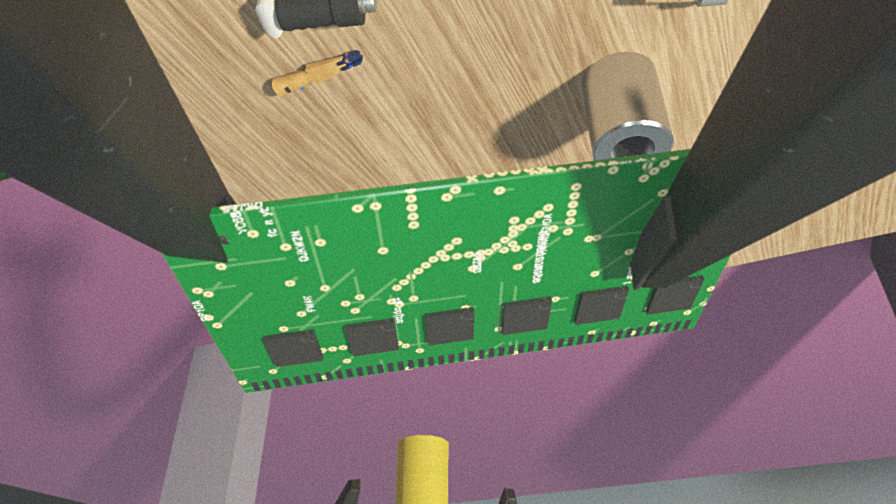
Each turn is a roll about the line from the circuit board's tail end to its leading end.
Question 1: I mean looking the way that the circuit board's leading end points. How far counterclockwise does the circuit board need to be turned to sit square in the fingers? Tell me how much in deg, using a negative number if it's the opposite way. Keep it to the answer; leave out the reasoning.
-8
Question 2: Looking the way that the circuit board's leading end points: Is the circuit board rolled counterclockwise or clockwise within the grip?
Counterclockwise
